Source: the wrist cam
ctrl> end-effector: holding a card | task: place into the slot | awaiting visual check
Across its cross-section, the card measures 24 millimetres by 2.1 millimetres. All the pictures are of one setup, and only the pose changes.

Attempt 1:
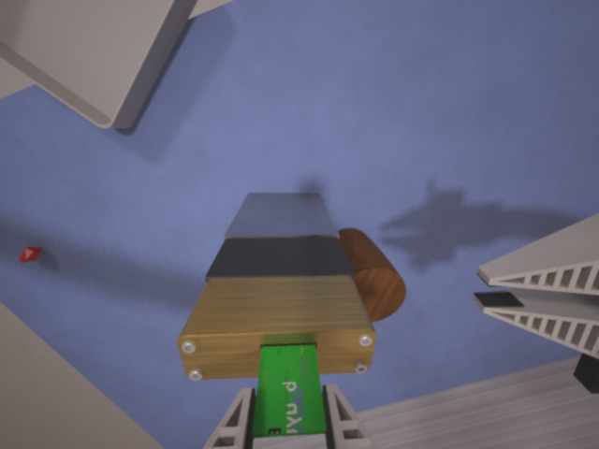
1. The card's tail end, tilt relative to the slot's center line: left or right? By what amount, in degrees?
0.0°
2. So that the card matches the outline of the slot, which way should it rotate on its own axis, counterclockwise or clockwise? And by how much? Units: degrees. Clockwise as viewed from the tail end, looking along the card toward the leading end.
0.0°

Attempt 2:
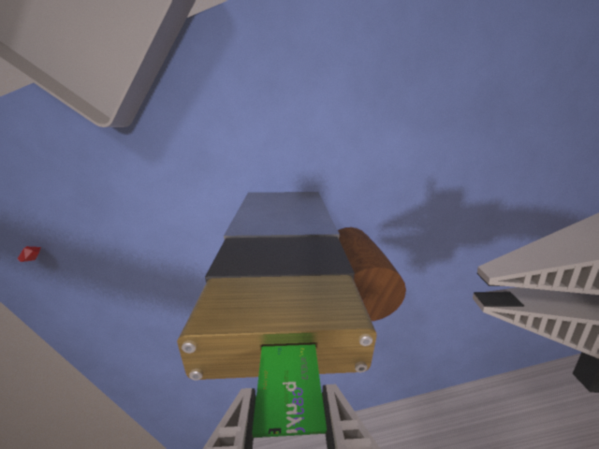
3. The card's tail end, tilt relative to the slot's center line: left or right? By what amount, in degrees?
left, 0.1°
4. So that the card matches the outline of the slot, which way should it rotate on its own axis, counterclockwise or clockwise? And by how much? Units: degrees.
0.0°

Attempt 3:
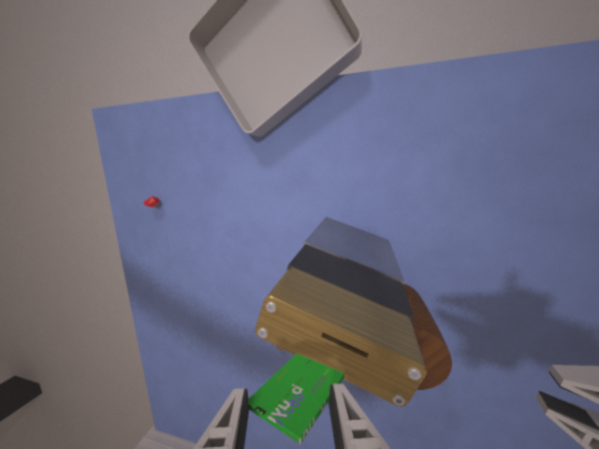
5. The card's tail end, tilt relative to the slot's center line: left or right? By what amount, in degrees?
left, 20.3°
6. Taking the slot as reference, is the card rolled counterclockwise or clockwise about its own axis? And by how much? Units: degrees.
counterclockwise, 23.7°

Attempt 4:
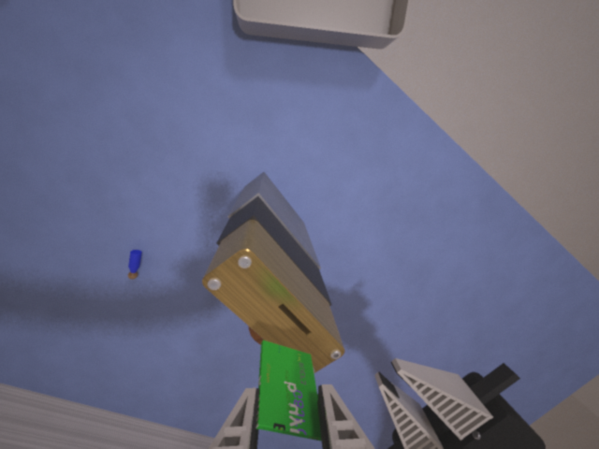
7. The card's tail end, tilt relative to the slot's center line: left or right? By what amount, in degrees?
left, 0.5°
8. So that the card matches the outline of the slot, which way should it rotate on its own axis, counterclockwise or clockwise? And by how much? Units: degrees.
clockwise, 26.4°

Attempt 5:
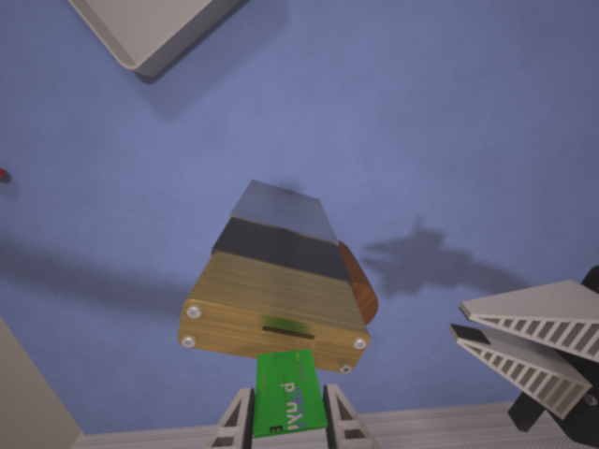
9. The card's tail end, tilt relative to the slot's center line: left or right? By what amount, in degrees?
right, 4.2°
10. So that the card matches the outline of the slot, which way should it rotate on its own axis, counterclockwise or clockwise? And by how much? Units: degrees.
clockwise, 16.9°

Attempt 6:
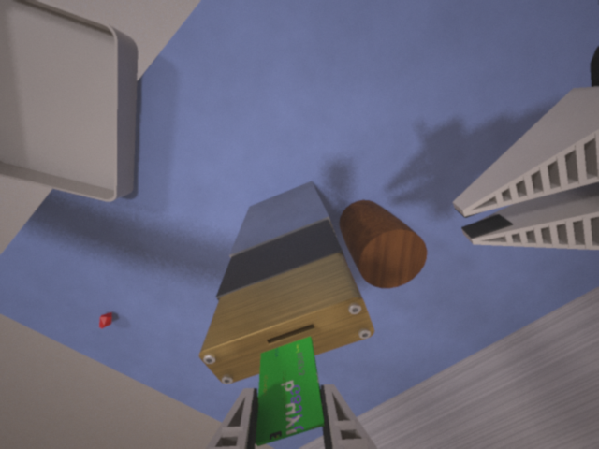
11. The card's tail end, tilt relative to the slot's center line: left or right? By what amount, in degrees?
right, 1.7°
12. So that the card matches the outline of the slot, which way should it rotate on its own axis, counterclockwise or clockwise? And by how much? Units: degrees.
counterclockwise, 0.9°

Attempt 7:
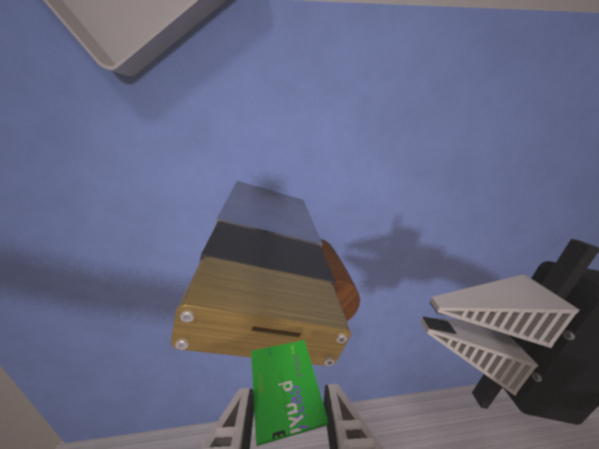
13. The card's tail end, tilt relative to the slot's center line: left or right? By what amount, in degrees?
right, 6.8°
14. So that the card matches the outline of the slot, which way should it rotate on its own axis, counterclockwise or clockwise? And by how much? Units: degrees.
clockwise, 17.8°
